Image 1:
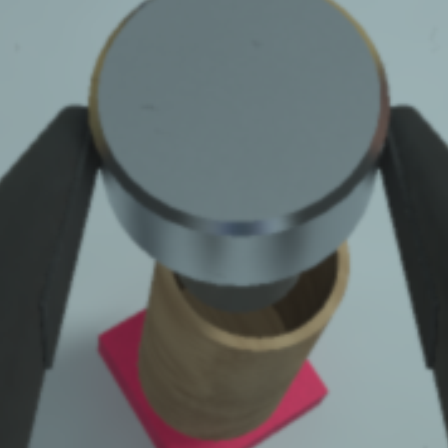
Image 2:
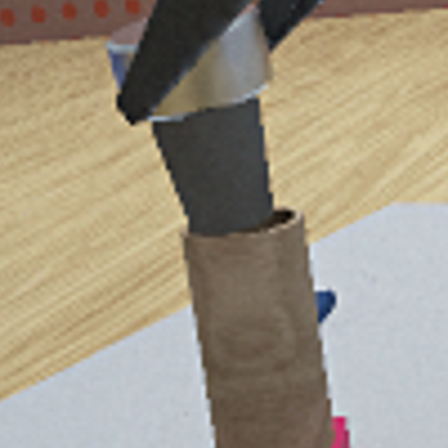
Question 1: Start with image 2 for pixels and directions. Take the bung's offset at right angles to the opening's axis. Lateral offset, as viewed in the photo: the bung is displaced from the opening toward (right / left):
Left

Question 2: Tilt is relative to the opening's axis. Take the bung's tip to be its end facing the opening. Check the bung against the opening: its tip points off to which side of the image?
Right

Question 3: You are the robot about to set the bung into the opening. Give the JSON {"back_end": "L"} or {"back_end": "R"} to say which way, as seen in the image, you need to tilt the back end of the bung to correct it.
{"back_end": "R"}

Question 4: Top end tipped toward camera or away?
toward

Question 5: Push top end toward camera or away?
away

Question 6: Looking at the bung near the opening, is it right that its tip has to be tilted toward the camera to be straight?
Yes

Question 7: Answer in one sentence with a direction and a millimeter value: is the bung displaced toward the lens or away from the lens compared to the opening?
It is displaced 1 mm toward the lens.
